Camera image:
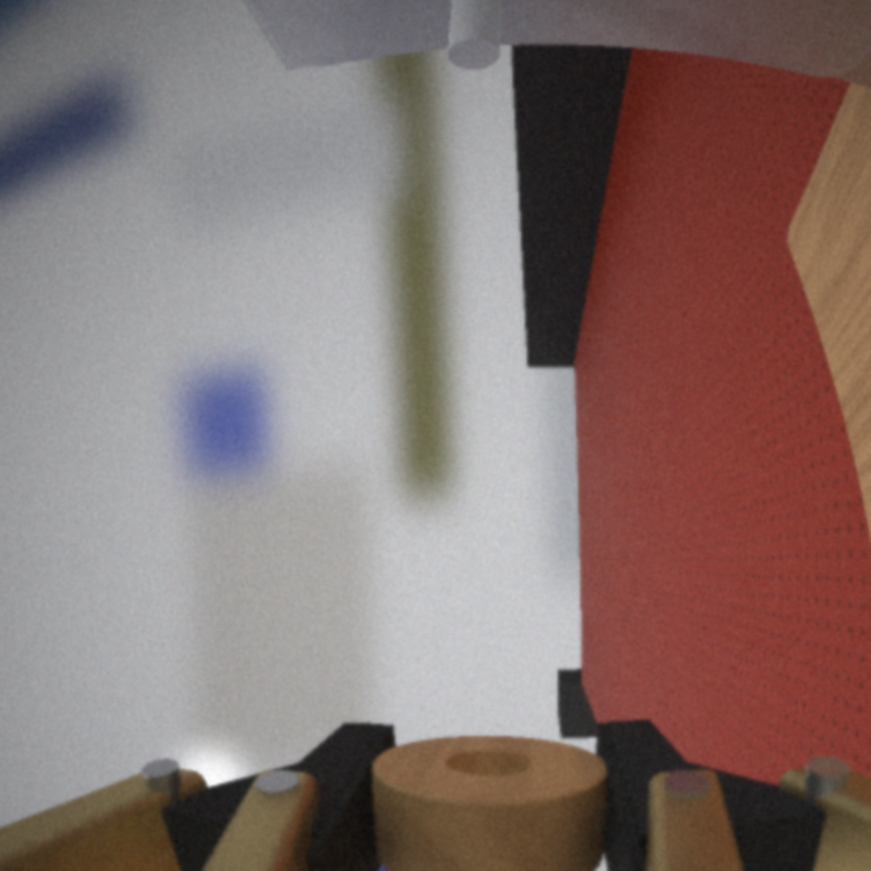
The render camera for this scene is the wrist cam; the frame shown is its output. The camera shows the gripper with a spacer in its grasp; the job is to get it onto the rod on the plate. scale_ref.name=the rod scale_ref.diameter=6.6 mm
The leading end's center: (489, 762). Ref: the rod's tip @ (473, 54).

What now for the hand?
Swing the spacer's back end 4 degrees right and 11 degrees away from the camera, pivoting on its leading end. Then push it straight on.

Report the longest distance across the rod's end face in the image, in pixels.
52 px

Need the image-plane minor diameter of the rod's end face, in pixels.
31 px

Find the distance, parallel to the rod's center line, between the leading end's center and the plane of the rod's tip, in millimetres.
89 mm

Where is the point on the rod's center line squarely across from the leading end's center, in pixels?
(482, 759)

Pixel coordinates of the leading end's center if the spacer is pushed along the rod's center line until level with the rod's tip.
(481, 50)
